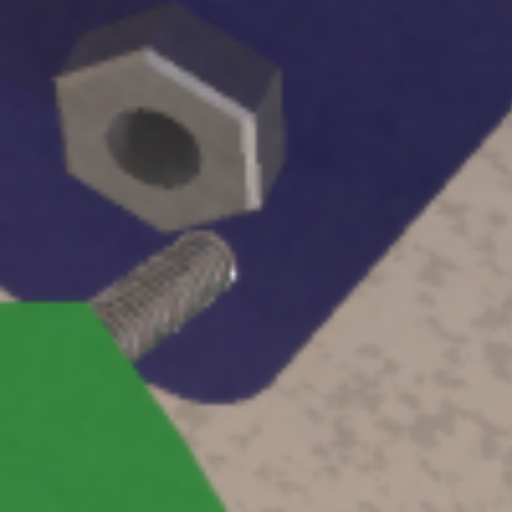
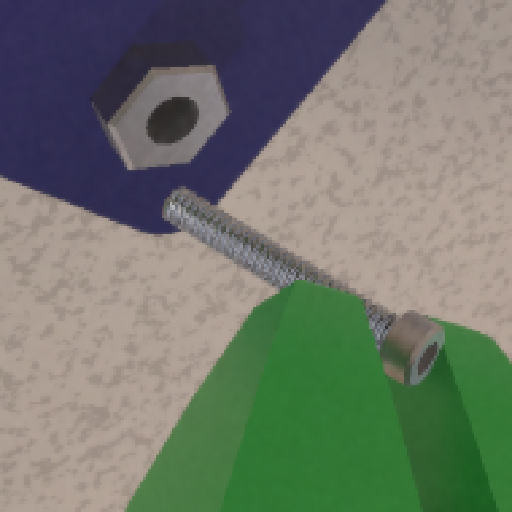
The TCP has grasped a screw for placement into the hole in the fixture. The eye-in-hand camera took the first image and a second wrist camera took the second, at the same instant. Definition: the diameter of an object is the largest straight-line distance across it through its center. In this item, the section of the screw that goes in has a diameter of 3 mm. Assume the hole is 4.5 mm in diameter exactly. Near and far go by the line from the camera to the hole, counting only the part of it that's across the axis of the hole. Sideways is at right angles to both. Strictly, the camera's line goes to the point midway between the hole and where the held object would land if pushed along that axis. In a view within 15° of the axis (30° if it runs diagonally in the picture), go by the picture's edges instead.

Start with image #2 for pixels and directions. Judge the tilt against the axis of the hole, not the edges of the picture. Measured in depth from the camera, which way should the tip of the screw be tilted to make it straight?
Away from the camera

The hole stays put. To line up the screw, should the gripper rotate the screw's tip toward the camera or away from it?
Rotate the tip 9° away from the camera.

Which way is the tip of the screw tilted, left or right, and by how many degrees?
Left, 20 degrees

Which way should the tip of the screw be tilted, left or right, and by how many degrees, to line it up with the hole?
Right, 20 degrees

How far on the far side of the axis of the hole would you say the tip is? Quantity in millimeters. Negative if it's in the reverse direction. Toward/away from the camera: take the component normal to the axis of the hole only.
2.4

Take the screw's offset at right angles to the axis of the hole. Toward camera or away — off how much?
2.4 mm away from the camera.

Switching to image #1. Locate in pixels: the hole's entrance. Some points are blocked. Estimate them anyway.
(153,149)

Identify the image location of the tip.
(205,261)

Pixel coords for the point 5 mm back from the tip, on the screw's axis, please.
(153,300)

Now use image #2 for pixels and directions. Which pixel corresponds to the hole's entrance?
(172,120)

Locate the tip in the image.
(174,203)

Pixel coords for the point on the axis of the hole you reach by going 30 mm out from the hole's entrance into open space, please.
(382,397)

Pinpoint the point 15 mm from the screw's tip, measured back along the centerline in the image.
(330,299)

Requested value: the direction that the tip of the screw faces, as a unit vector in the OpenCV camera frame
[-0.77, -0.41, 0.50]

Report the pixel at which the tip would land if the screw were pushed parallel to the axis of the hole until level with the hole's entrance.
(147,165)

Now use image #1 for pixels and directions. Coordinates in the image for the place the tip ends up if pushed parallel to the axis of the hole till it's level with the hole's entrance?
(243,188)
